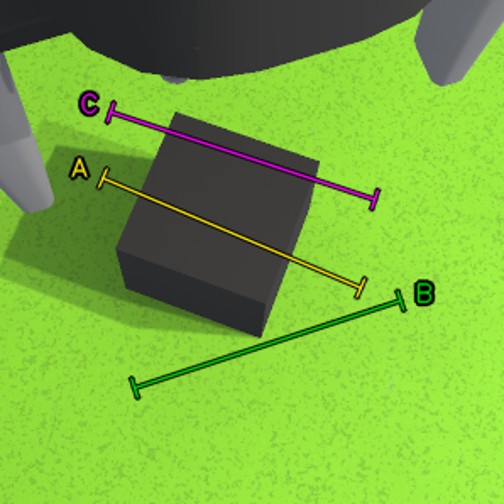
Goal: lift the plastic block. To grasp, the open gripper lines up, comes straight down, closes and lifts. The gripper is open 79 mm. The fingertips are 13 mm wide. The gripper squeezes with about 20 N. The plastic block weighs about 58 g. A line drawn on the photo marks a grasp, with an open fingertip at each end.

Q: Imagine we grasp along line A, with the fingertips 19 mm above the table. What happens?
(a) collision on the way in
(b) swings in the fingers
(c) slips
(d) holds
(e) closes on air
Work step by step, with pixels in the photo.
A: Open fingertips: [102, 178] and [360, 287]
Way in: clear.
The fingers overlap it by 17 mm from their tips.
Width at the pads: 41 mm
Once gripped, the pads press on it head-on.
Weight: about 58 g
Center of mass: [218, 227], 0 mm horizontally from the middle of where it's gripped
The pads can hold that.
Answer: d
